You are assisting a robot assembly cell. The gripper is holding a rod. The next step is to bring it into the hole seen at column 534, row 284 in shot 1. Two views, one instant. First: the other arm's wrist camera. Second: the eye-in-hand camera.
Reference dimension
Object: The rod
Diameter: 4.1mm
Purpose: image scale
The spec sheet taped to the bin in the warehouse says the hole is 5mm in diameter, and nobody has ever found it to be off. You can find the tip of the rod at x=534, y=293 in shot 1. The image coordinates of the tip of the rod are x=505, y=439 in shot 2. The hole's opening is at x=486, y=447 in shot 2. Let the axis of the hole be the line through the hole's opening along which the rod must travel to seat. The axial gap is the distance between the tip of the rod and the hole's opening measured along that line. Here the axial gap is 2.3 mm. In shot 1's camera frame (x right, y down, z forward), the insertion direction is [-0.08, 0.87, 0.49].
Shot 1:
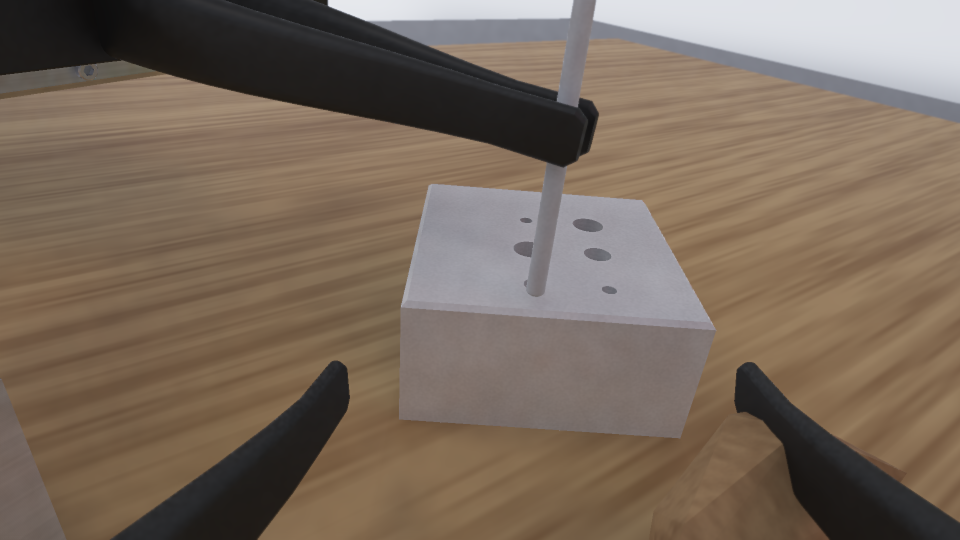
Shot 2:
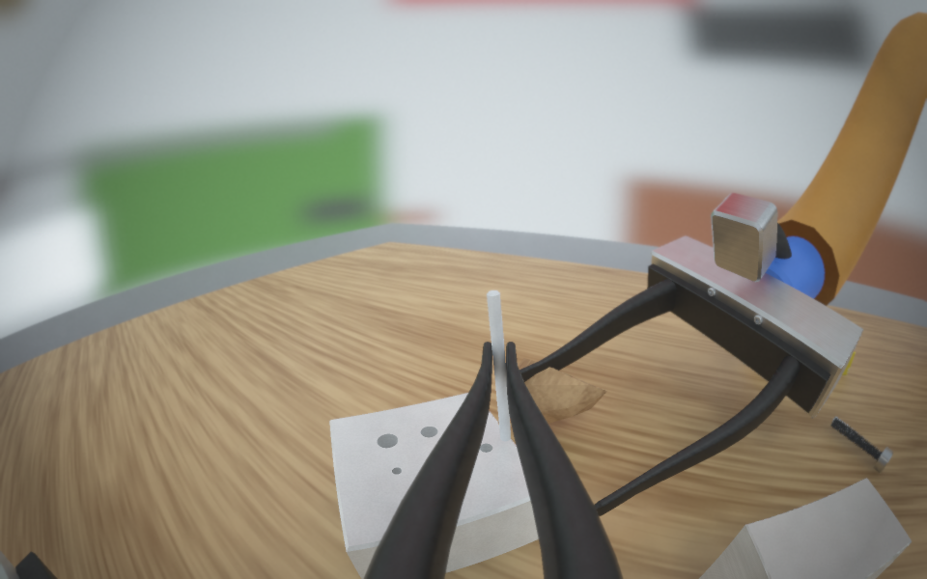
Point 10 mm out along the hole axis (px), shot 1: x=540, y=246
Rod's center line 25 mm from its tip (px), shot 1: x=553, y=183
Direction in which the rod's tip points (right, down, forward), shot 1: [-0.11, 0.90, 0.41]
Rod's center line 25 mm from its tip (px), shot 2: x=501, y=387
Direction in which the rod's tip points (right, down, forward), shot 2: [0.12, 0.94, 0.31]
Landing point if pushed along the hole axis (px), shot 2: x=505, y=443
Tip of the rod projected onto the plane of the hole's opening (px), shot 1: x=533, y=302
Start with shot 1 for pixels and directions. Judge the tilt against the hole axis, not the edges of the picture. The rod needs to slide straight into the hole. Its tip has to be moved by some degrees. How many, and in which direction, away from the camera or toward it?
6 degrees, away from the camera.
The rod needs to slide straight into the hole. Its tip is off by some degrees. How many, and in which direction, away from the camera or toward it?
6 degrees, toward the camera.
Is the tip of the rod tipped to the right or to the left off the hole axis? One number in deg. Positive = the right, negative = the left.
-1
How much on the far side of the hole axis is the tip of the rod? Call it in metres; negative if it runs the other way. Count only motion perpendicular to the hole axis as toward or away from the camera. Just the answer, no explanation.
-0.008
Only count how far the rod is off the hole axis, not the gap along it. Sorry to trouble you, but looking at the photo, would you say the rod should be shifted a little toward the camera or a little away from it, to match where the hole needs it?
away
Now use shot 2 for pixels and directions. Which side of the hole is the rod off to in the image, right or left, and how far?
Right, 7 mm
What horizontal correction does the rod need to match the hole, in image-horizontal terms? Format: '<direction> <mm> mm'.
left 7 mm
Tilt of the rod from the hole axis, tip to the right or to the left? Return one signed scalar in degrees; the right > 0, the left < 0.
6
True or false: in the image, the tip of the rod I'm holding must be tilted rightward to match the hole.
False
